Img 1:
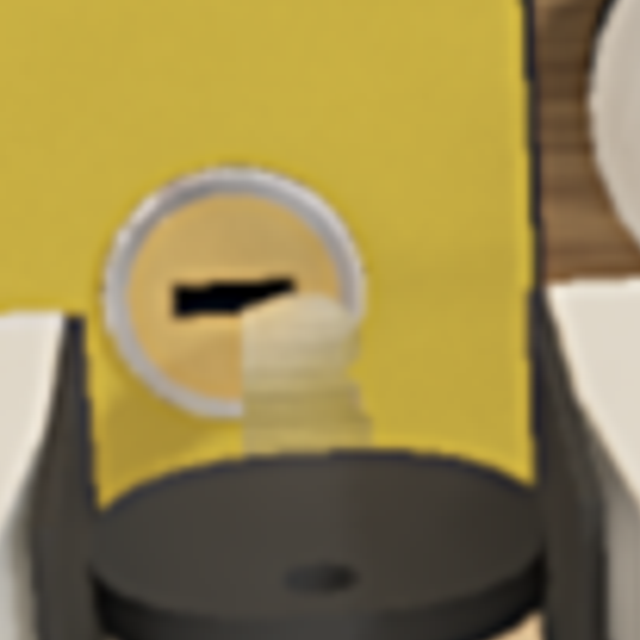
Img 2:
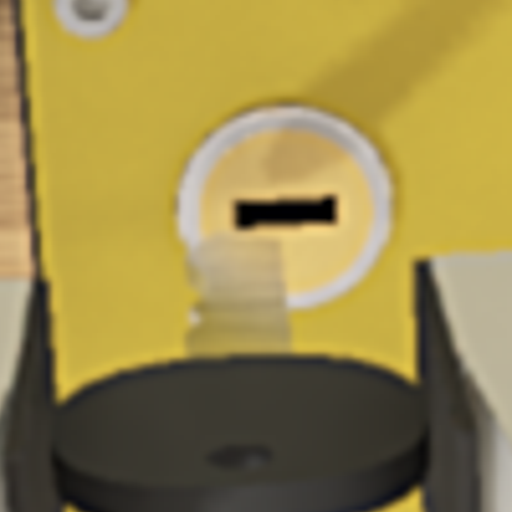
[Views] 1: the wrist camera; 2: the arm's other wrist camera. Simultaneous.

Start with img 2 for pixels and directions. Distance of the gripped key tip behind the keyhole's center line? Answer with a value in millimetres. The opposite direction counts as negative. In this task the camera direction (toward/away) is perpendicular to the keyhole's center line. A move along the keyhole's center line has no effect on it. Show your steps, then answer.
Img 2: tip at [229, 243], keyhole at [285, 212]
Img 1: tip at [305, 310], keyhole at [233, 297]
Let g be the gap along the axis, d the offset away from img 2's camera, and s the offset to the right in img 2
s ≈ -4.6 mm
In img 2 it looks 1.9 mm out along the axis: 0.33 g + 0.94 d + 0.03 s = 1.9
In img 1 it looks 0.7 mm out along the axis: 0.25 g - 0.96 d + 0.1 s = 0.7
Solving: g = 5.5 mm, d = 0.2 mm
Answer: 0.2

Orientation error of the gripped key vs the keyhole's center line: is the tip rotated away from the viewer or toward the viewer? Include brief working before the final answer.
If it were straight, the gripped key would be seen about 20° from end-on
It's seen about 17° from end-on
Its back end leans 20 - 17 = 3° toward the viewer, so its tip points away from the viewer
Answer: Away

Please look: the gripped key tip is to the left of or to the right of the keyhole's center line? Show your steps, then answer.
Tip at [229, 243], keyhole at [285, 212]
Gap along the axis ≈ 5.6 mm
Pushed straight in, it lands at [227, 220]
Its miss has a component of 58.3 px to the left
Scale that way ≈ 12.61 px/mm
Offset = 58.3 / 12.61 = 4.6 mm
Answer: Left

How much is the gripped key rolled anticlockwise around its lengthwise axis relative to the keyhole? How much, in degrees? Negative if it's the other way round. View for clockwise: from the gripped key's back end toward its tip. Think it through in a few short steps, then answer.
Across its tip, its midline runs from [213, 244] to [244, 243]
Matched to the keyhole, that would run from [213, 244] to [244, 243]
So it's rolled about 0°
Answer: 0
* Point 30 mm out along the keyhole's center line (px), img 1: [231, 430]
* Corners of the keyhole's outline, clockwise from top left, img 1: [169, 283], [295, 276], [298, 312], [171, 319]
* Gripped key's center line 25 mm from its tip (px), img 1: [312, 443]
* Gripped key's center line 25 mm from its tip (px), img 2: [235, 349]
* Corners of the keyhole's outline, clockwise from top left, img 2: [232, 200], [337, 194], [338, 224], [234, 230]
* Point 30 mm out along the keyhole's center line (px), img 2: [301, 354]
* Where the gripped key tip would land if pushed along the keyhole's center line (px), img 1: [303, 288]
